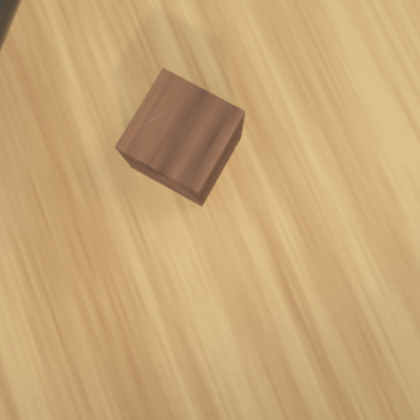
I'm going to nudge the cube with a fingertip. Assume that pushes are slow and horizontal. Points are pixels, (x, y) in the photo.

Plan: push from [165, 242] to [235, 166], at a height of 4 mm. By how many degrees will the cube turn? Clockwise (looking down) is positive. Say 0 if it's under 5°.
-63
